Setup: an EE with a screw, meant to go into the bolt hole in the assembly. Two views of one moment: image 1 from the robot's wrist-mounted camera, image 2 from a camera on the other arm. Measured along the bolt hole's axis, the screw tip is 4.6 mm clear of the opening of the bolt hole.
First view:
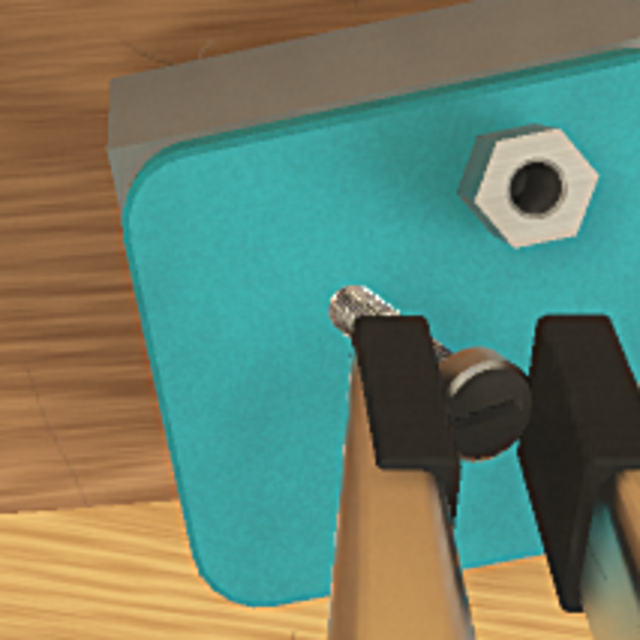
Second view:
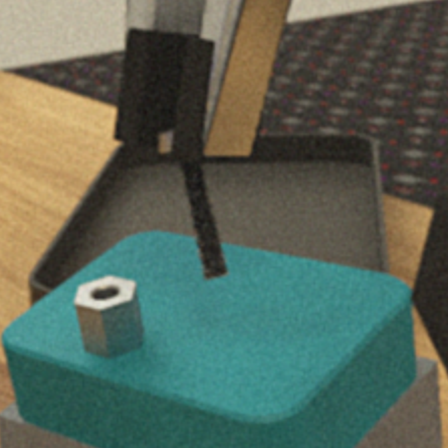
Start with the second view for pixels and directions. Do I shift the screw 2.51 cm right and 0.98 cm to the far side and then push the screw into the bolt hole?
Not yet. That move goes the wrong way. Tilt the screw's back end 3° right and 22° to the near side, pivoting on its tip. Move the screw 2.51 cm left and 0.98 cm to the far side. Then push it straight in.
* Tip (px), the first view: (349, 307)
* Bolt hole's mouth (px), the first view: (536, 188)
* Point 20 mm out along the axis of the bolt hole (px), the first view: (576, 203)
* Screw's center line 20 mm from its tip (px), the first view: (426, 366)
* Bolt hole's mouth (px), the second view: (105, 292)
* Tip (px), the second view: (216, 277)
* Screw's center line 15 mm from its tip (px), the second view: (201, 210)
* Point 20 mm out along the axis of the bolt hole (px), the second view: (90, 215)
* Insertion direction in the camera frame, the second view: [0.22, 0.88, 0.43]
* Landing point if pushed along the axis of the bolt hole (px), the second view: (219, 295)
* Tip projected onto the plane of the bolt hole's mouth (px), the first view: (345, 301)
